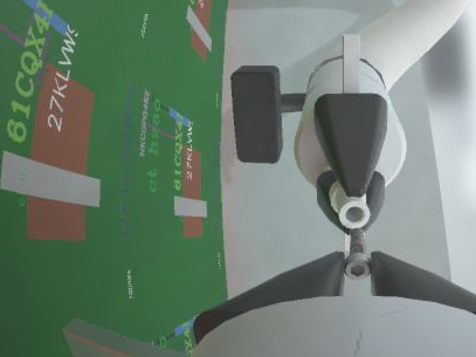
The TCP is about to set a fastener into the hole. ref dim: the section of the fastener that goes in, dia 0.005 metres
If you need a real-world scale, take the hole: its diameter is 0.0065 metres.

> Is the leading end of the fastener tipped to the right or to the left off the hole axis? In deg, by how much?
9° right

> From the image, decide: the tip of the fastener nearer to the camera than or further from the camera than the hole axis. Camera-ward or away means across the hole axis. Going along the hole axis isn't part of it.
Further
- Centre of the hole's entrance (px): (354, 215)
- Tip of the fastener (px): (357, 233)
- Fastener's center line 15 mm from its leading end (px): (357, 254)
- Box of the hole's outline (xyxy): [345, 207, 363, 223]
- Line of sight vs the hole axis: 25°
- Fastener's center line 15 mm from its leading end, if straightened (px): (365, 253)
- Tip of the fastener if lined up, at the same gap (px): (358, 223)
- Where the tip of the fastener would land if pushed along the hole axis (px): (354, 225)
